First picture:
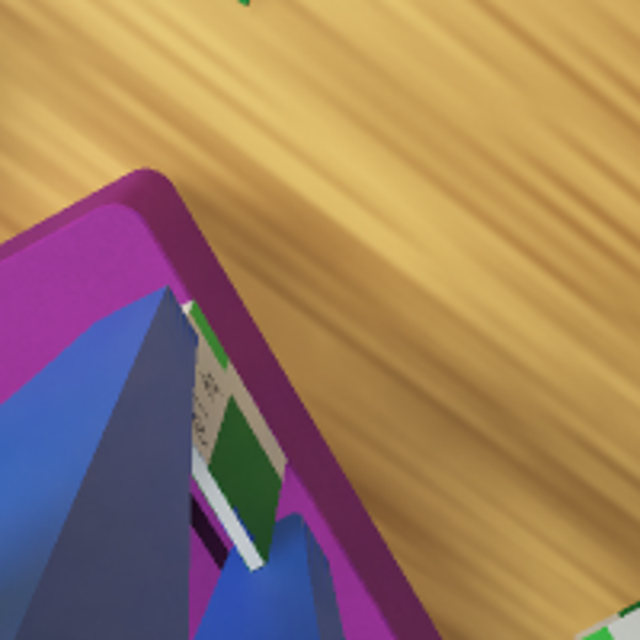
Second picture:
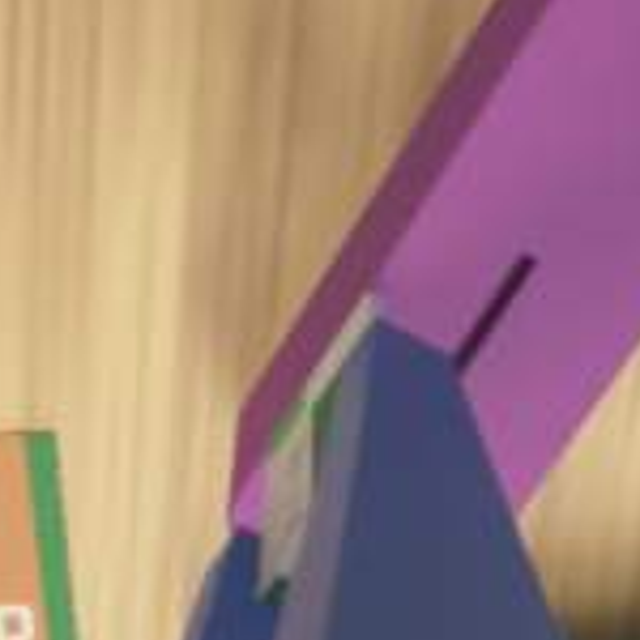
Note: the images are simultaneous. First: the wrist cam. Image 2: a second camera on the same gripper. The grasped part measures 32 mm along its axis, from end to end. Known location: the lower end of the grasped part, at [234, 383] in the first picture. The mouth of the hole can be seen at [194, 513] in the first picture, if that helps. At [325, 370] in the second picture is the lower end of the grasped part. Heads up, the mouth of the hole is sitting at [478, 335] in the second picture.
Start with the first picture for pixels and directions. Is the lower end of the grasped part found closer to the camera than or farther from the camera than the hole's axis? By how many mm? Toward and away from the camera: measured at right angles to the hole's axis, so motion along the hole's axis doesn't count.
19.0 mm closer
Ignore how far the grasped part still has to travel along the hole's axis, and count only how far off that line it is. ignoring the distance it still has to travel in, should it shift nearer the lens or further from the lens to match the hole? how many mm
further from the lens, 19.0 mm
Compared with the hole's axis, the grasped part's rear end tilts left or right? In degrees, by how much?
0°
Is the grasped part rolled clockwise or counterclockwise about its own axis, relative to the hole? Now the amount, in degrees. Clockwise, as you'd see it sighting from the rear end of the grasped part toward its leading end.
1° clockwise
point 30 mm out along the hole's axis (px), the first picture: [160, 619]
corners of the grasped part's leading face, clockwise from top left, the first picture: [180, 306], [194, 298], [286, 457], [272, 464]
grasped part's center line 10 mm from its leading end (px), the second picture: [325, 412]
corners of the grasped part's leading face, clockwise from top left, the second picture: [368, 289], [383, 297], [283, 448], [269, 440]
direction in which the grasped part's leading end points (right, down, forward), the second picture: [-0.01, -0.35, 0.94]
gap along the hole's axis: 0.2 mm
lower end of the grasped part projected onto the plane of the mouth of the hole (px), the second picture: [325, 369]
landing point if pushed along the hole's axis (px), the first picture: [234, 382]
